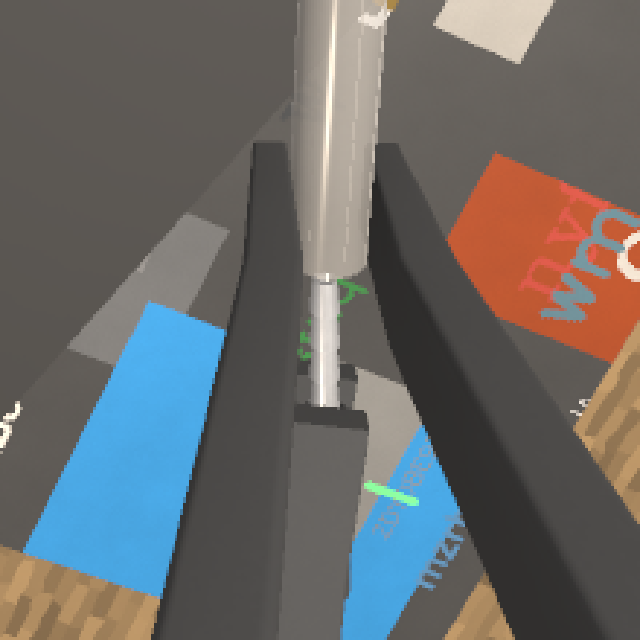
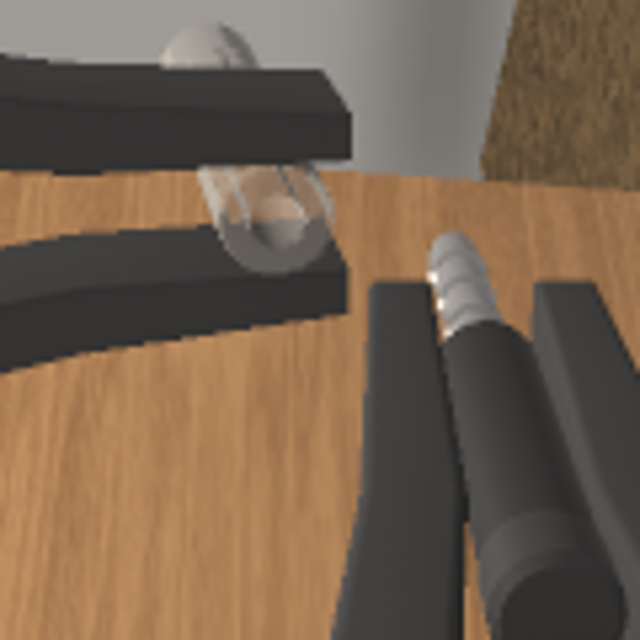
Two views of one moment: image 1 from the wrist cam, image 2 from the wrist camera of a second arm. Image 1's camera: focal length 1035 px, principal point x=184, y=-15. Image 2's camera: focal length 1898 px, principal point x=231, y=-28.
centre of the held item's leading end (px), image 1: x=326, y=256
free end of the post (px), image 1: x=324, y=278
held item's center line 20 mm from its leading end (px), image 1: x=335, y=109
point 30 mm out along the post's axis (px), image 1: x=324, y=66
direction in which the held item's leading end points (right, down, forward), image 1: [0.00, 0.93, 0.37]
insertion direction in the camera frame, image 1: [0.03, 0.97, 0.22]
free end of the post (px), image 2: x=452, y=252
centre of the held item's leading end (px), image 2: x=277, y=222
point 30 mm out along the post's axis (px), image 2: x=417, y=130
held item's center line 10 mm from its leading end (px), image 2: x=257, y=177
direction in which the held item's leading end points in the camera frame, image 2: [0.15, 0.26, -0.96]
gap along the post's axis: 10.2 mm
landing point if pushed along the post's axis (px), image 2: x=279, y=269
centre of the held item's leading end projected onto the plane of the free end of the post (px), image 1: x=326, y=332

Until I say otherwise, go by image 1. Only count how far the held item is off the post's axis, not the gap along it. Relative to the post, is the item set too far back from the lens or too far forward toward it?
Too far forward toward the lens, 13.2 mm.

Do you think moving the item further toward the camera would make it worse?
Yes

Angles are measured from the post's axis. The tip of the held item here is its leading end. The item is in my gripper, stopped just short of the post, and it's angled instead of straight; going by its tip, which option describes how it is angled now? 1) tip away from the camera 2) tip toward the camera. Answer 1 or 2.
1

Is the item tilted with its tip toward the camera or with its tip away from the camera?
It's tilted 9° with its tip away from the camera.

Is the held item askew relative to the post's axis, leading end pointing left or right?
left
